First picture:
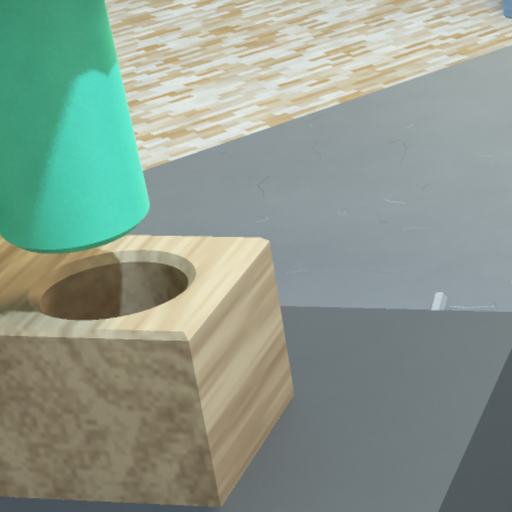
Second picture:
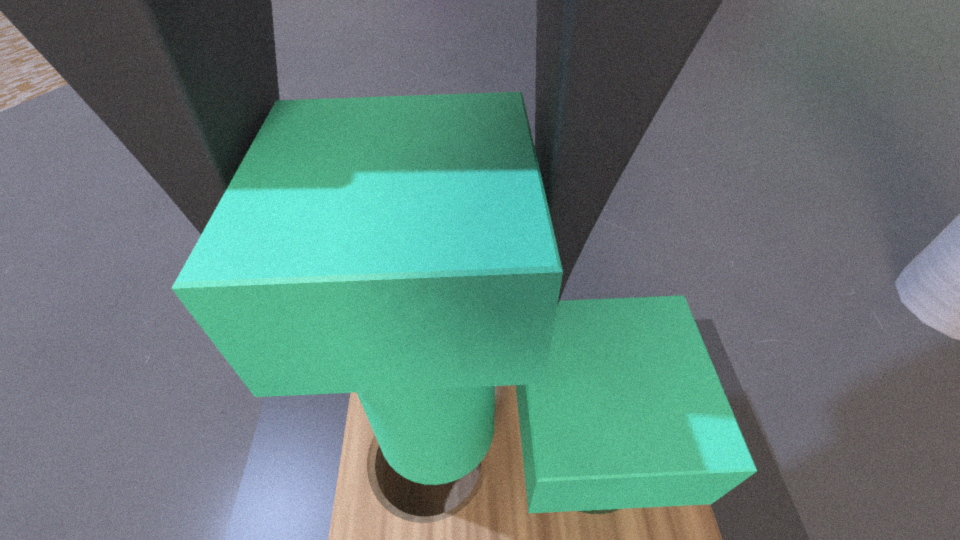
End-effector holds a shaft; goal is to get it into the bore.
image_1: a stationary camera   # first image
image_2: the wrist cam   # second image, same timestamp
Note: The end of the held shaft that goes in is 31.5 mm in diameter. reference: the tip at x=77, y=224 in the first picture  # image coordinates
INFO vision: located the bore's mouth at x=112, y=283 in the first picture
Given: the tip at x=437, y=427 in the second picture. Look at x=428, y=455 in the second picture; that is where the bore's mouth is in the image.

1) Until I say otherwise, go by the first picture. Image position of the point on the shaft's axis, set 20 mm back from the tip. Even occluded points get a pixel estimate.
x=55, y=137

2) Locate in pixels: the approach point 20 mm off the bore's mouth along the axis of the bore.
x=94, y=198

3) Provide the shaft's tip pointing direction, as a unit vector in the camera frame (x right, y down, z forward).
[0.06, 0.84, 0.54]

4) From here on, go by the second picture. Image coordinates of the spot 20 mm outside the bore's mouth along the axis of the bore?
x=420, y=429

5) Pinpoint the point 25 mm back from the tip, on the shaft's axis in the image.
x=428, y=381

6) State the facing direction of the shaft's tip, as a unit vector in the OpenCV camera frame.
[0.02, 0.69, 0.73]

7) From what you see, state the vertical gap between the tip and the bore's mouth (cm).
1.5

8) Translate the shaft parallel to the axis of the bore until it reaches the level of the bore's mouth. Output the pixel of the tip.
x=441, y=446

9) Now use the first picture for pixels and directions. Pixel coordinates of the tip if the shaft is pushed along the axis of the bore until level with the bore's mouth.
x=91, y=287

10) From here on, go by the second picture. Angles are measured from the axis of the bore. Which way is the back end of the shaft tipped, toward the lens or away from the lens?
Away from the lens

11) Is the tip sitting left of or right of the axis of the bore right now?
right

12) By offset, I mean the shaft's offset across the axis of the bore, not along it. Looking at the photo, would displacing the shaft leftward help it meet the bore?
Yes

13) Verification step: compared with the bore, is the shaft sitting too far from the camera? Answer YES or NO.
YES

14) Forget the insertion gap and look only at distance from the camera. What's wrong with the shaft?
Too far from the camera.

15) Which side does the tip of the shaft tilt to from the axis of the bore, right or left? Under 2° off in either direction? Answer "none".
none

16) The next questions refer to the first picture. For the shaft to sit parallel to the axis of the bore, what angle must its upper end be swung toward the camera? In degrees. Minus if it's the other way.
-2

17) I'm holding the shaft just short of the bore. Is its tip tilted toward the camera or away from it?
Away from the camera.

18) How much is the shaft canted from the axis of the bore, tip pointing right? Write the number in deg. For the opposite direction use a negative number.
1

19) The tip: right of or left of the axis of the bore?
left

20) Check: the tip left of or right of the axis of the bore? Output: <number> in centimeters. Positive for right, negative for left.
-0.5
